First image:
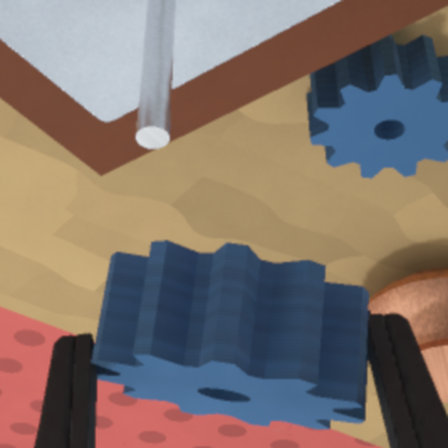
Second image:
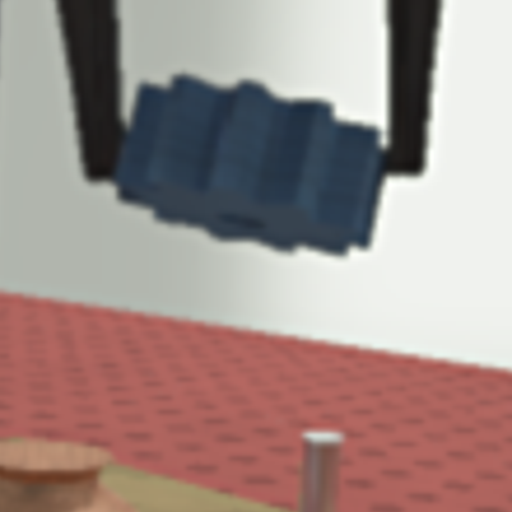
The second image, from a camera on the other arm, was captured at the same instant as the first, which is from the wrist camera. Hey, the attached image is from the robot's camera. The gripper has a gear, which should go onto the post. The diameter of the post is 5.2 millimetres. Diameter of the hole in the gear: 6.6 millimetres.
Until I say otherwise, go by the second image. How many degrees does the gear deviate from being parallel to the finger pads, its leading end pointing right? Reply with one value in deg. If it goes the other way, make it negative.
-12.4

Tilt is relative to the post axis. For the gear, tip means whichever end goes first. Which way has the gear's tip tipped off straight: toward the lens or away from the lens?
Toward the lens, by 14.7°.

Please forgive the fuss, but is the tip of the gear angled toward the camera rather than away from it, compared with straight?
Yes

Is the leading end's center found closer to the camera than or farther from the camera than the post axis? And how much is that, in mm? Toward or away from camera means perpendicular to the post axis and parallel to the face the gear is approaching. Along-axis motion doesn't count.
closer, 0.5 mm

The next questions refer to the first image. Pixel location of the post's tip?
(152, 137)

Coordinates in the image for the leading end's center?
(236, 288)

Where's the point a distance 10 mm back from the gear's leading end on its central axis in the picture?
(227, 365)

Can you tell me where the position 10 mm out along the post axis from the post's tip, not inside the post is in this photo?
(149, 189)

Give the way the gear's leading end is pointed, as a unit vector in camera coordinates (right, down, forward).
[0.19, -0.86, 0.48]

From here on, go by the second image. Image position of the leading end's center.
(241, 221)

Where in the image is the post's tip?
(322, 436)

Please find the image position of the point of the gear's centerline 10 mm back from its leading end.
(257, 147)

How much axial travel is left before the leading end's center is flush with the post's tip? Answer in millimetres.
27.2 mm

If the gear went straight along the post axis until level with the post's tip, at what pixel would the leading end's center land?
(227, 430)

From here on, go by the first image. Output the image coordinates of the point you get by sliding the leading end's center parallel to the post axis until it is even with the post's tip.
(234, 131)

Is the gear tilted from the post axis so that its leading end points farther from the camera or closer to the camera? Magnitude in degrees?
closer, 15.6°

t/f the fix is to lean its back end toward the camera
true
